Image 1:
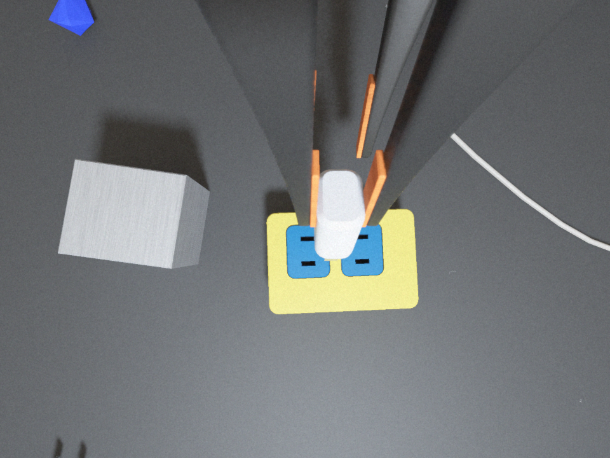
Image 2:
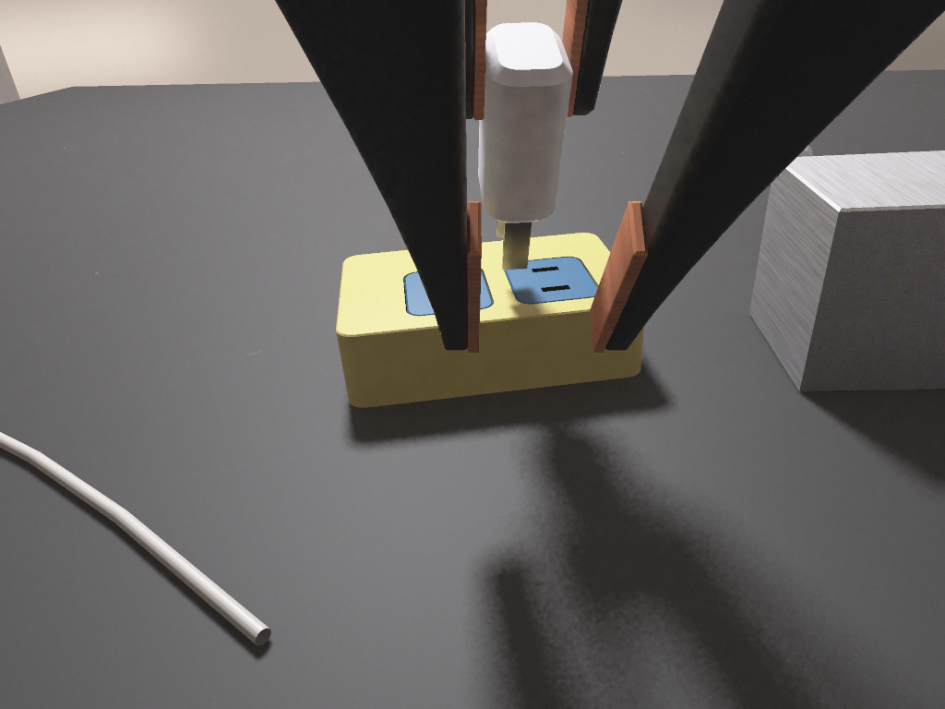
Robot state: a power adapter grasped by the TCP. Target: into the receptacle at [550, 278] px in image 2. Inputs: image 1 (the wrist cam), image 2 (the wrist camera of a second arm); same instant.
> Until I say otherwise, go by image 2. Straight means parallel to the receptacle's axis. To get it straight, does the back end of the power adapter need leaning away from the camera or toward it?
Away from the camera
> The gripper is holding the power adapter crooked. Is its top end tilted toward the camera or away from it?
toward
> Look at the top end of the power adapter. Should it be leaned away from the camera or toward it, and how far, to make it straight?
Away from the camera, 18.7 degrees
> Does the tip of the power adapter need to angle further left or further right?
Further right
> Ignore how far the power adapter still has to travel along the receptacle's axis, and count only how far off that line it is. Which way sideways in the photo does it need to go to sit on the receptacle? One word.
right
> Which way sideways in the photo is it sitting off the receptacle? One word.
left
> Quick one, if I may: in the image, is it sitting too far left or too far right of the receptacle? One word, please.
left
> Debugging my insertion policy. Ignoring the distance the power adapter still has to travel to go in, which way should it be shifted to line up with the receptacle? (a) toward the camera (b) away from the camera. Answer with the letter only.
b
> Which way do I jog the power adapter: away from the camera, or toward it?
away
